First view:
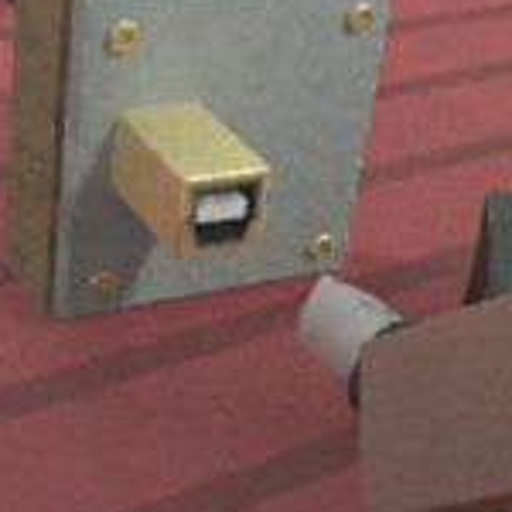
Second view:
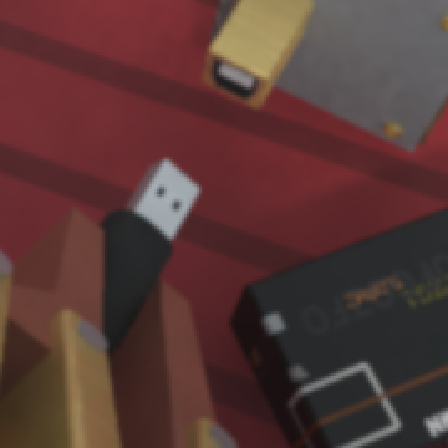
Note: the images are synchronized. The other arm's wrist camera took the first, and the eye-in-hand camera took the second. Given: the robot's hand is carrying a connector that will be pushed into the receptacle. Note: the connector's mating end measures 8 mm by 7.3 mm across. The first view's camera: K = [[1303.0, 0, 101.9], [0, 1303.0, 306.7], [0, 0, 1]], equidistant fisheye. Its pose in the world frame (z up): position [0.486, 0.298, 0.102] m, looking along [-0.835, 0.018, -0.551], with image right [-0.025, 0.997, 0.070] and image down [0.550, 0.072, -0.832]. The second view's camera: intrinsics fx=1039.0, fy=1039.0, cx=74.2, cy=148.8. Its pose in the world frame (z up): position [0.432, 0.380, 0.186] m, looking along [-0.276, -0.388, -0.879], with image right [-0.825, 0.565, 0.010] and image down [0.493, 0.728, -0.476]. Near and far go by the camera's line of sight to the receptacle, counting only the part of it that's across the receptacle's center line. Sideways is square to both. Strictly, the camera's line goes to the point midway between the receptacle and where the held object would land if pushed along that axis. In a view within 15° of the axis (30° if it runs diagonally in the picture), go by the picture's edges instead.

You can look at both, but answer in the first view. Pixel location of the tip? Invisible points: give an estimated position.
[329, 313]
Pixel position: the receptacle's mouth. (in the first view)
[224, 214]
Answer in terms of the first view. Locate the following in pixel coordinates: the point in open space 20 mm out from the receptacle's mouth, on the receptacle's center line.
[309, 302]
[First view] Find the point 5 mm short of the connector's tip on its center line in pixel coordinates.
[355, 335]
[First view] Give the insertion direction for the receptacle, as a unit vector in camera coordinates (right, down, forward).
[-0.39, -0.53, 0.75]
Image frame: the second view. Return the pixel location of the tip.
[171, 178]
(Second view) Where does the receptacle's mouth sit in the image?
[233, 80]
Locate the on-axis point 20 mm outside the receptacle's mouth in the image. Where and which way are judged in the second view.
[181, 164]
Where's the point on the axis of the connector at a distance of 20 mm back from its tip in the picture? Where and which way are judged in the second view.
[117, 270]
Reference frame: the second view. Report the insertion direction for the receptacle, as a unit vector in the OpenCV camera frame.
[0.51, -0.75, 0.41]
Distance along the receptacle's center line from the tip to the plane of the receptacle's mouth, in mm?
23.7 mm
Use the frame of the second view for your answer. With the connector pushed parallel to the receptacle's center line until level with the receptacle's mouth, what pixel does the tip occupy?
[234, 77]
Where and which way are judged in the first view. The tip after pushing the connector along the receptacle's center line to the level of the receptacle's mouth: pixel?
[225, 207]
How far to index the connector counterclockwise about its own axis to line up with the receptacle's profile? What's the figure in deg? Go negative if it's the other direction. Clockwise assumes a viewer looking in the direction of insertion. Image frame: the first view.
29
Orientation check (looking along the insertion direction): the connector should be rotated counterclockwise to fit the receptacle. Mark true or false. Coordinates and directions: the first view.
True
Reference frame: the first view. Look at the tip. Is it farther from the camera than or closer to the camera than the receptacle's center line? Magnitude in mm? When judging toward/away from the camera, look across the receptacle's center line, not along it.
Closer, 0.7 mm
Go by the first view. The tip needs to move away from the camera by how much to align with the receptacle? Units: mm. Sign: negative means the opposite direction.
0.7
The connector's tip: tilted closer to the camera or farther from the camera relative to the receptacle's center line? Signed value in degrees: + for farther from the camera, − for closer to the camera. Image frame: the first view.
2
